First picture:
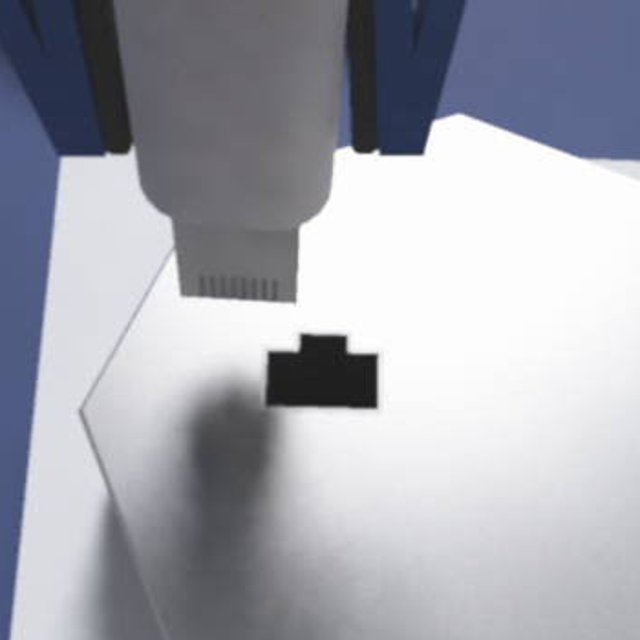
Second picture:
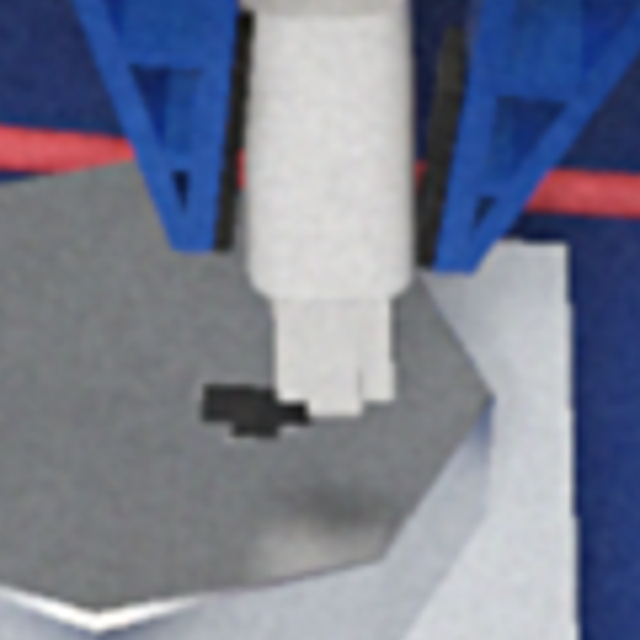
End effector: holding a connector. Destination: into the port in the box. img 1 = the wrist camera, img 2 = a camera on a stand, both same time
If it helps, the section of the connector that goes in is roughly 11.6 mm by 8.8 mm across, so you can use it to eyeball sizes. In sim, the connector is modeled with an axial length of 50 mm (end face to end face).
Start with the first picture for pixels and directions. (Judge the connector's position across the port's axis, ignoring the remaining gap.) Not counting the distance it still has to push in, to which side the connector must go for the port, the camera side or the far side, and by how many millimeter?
To the camera side, 7.0 mm.
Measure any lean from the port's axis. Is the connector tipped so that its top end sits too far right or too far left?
right
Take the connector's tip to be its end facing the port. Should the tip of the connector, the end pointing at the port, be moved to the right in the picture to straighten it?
Yes
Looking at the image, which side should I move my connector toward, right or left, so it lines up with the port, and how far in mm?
Right, 7.6 mm
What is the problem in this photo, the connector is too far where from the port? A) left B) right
A
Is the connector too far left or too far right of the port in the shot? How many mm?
Left, 7.6 mm
